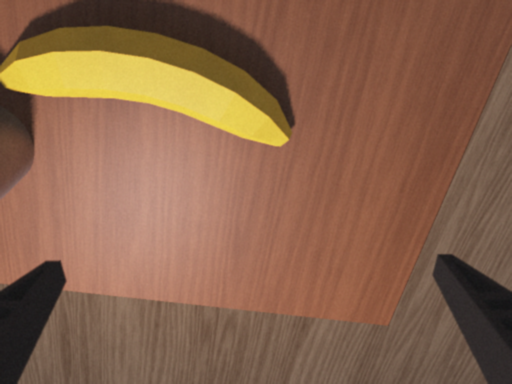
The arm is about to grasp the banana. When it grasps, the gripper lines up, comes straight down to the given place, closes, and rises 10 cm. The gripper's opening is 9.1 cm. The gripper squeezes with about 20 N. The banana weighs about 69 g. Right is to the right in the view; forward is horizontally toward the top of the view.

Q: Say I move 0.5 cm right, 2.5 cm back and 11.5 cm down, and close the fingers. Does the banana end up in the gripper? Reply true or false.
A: false

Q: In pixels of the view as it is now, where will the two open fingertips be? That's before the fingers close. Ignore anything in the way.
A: (170, 164) and (347, 162)

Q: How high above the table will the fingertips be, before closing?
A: 1.6 cm

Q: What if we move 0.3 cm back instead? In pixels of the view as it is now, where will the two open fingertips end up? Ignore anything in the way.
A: (66, 280) and (432, 274)

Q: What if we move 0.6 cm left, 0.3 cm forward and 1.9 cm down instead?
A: (65, 219) and (390, 214)

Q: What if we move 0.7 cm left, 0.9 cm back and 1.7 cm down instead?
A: (67, 257) and (380, 252)

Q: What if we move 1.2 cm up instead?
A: (42, 307) and (456, 299)

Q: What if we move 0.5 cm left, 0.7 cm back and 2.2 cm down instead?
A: (78, 240) and (384, 236)

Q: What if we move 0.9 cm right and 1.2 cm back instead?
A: (110, 306) and (461, 300)

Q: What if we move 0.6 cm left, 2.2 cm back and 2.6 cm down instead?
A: (90, 272) and (372, 268)

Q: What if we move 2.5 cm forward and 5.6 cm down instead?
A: (111, 103) and (383, 100)
